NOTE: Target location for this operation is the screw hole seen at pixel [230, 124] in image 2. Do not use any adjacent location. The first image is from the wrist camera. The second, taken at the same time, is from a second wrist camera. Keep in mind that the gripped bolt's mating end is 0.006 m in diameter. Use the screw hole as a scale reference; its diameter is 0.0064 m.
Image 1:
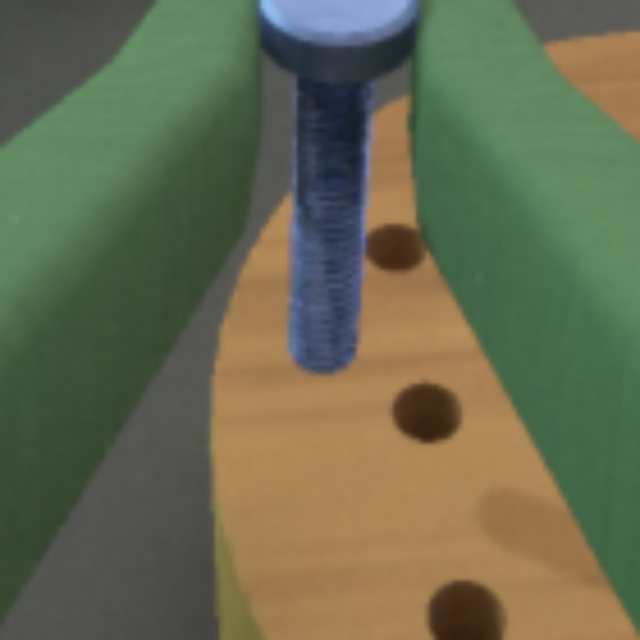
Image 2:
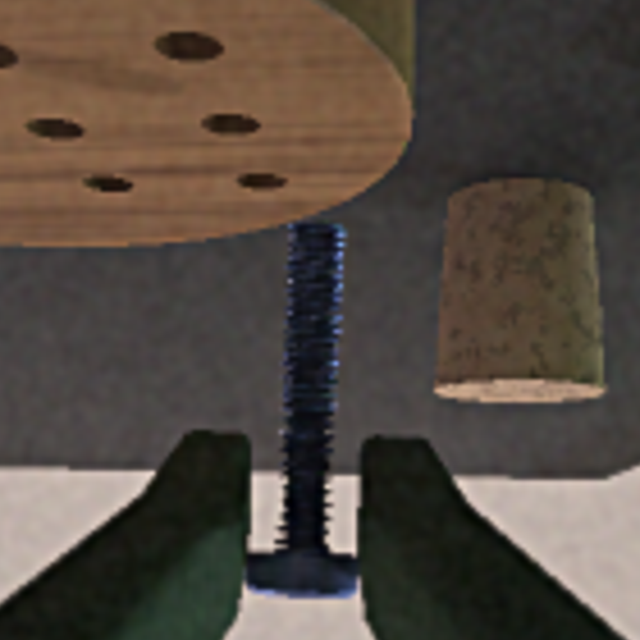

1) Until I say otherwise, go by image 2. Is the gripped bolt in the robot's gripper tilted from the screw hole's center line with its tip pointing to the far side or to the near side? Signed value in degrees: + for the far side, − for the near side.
-3
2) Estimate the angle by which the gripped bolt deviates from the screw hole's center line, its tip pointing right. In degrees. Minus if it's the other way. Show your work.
Tip at (316, 226)
30 mm back along its center line: (304, 519)
If it were straight, that would be at (309, 519)
The difference has a component of 3.9 px left
At about 10.0 px/mm, that's 3.9 / 10.0 = 0.4 mm
Its tail end leans asin(0.4 / 30) = 1° that way, so its tip points right
=> 1
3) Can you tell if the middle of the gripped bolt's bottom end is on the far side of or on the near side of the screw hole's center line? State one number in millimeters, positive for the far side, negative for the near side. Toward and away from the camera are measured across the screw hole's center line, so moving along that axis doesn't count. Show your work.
Image 2: tip at (316, 226), screw hole at (230, 124)
Image 1: tip at (322, 349), screw hole at (427, 412)
Let g be the gap along the axis, d the offset away from image 2's camera, and s the offset to the right in image 2
s ≈ 9.3 mm
In image 2 it looks 9.7 mm out along the axis: 0.94 g + 0.35 d - 0.01 s = 9.7
In image 1 it looks 4.1 mm out along the axis: 0.6 g + 0.8 d - 0.05 s = 4.1
Solving: g = 11.5 mm, d = -2.9 mm
=> -2.9
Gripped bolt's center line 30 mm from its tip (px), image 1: (335, 70)
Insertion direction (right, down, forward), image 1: [-0.01, 0.81, 0.59]
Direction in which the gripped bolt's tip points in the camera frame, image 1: [-0.03, 0.84, 0.55]
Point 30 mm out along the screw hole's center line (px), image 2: (220, 403)
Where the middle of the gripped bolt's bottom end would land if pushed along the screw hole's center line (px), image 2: (319, 118)
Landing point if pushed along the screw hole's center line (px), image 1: (321, 434)
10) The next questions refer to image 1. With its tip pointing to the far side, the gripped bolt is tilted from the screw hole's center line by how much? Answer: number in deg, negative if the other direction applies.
-3
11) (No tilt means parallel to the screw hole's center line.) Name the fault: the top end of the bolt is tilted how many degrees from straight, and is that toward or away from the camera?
3 degrees away from the camera
